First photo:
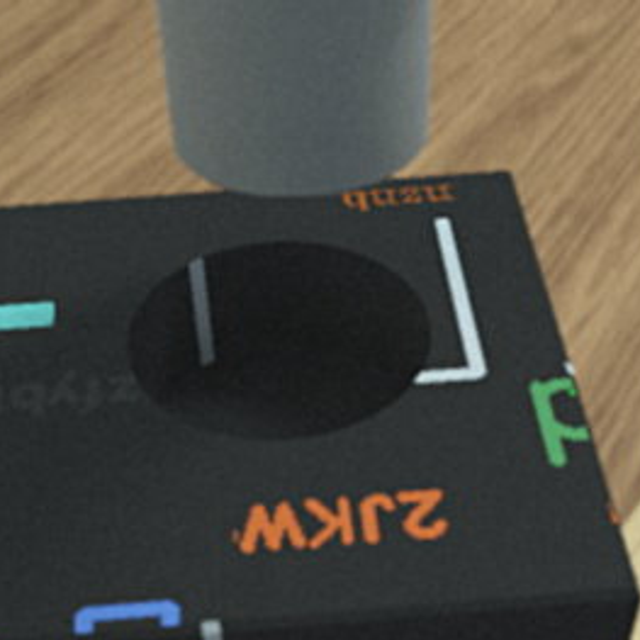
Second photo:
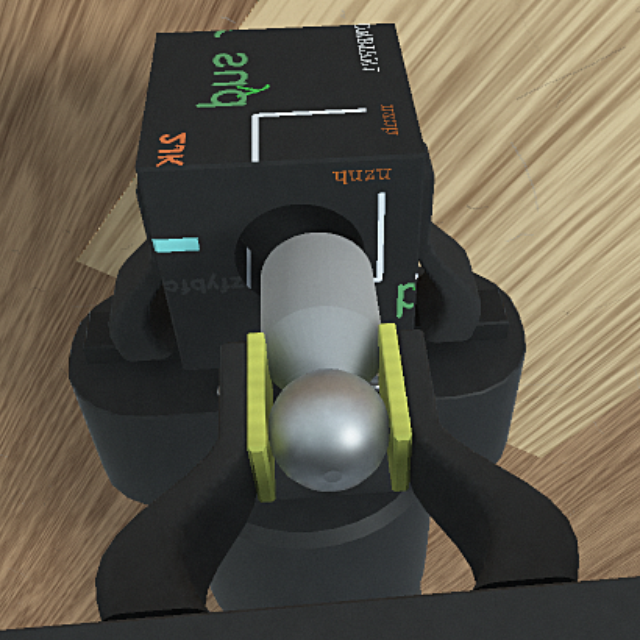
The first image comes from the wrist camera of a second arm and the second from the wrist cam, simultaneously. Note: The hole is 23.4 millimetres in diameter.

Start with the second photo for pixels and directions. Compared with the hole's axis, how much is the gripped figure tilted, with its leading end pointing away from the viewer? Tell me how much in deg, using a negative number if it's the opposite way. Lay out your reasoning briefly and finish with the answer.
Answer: If it were straight, the gripped figure would be seen about 41° from end-on
It's seen about 36° from end-on
Its rear end leans 41 - 36 = 5° toward the viewer, so its leading end points away from the viewer
=> +5
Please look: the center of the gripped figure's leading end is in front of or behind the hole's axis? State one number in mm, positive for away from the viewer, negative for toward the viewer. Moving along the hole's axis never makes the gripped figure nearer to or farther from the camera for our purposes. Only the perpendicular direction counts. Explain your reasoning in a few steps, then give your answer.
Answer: The second photo: leading end at (316, 278), hole at (300, 258)
The first photo: leading end at (300, 137), hole at (279, 333)
Let g be the gap along the axis, d the offset away from the second photo's camera, and s the offset to the right in the second photo
s ≈ 2.6 mm
In the second photo it looks 3.4 mm out along the axis: 0.64 g + 0.77 d - 0.01 s = 3.4
In the first photo it looks 13.7 mm out along the axis: 0.77 g - 0.64 d + 0.02 s = 13.7
Solving: g = 12.7 mm, d = -6.1 mm
=> -6.1
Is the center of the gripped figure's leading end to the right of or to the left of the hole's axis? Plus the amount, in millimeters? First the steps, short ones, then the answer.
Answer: Leading end at (316, 278), hole at (300, 258)
Gap along the axis ≈ 12.6 mm
Pushed straight in, it lands at (313, 230)
Its miss has a component of 14.7 px to the right
Scale that way ≈ 5.67 px/mm
Offset = 14.7 / 5.67 = 2.6 mm
=> Right, 2.6 mm
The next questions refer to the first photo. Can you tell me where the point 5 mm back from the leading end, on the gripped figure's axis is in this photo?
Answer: (297, 69)
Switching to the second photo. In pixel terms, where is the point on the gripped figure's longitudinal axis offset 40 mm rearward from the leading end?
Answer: (331, 462)
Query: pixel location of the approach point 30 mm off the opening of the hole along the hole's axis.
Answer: (307, 382)
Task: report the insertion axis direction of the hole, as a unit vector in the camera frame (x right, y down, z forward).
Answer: [-0.08, -0.75, 0.65]
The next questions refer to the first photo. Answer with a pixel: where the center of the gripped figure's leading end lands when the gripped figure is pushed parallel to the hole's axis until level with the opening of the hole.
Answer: (306, 281)
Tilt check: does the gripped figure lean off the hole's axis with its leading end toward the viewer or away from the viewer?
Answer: Toward
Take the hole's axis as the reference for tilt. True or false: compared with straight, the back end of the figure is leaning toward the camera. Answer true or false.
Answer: false
